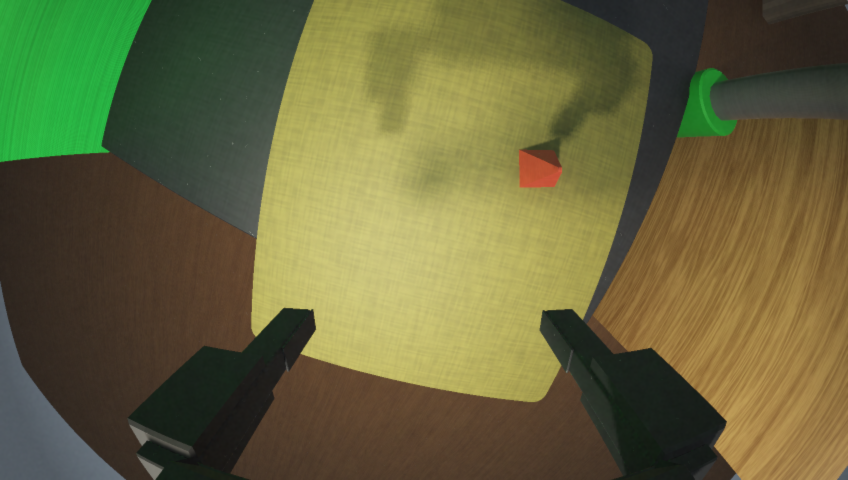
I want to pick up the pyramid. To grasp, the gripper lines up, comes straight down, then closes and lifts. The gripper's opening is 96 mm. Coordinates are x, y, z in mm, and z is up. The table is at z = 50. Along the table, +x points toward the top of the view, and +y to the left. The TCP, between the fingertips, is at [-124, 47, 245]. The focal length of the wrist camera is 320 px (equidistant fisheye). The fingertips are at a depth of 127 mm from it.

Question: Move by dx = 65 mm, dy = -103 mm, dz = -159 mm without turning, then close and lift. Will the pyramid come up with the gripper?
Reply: Yes

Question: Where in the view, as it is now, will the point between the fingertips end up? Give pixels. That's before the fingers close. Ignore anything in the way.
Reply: [544, 167]

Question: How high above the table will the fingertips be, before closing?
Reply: 37 mm
